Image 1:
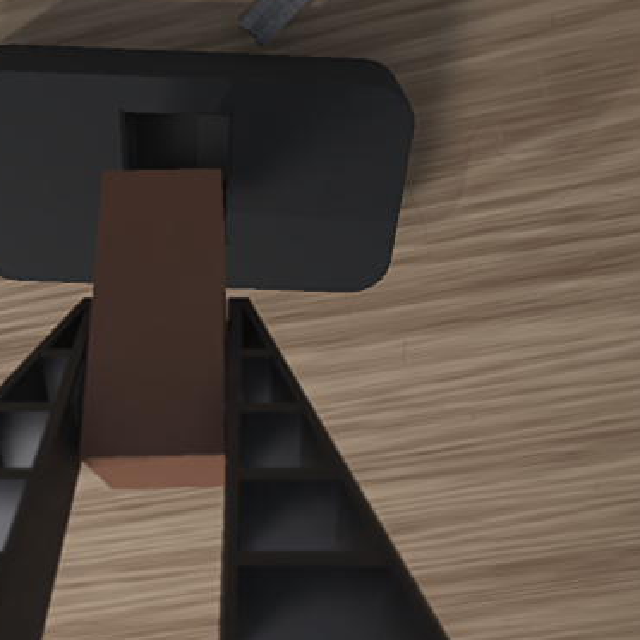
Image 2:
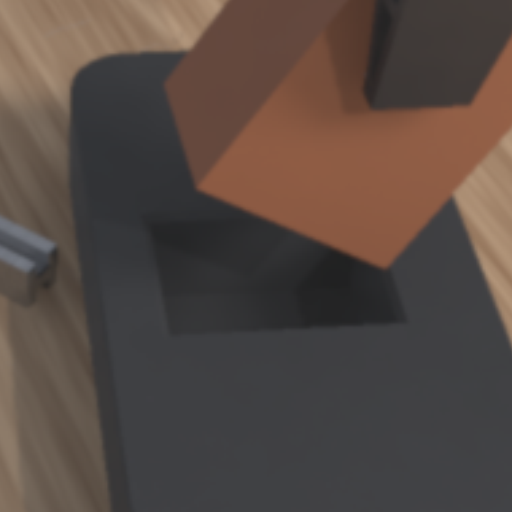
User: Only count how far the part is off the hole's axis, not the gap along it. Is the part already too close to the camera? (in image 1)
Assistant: Yes
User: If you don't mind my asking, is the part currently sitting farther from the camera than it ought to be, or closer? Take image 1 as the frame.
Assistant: closer
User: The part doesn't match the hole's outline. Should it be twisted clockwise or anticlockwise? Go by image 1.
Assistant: clockwise
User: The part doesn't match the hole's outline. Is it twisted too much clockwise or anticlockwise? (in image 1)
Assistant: anticlockwise
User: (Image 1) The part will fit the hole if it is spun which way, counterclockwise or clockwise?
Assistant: clockwise
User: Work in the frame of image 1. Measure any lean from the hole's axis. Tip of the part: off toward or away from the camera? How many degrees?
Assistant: Toward, 31°
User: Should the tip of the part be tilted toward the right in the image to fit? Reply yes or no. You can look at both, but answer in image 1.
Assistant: yes
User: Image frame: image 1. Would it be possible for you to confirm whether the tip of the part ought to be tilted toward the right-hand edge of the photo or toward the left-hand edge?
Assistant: It ought to be tilted toward the right-hand edge.
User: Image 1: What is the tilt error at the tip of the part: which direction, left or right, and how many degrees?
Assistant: Left, 8°
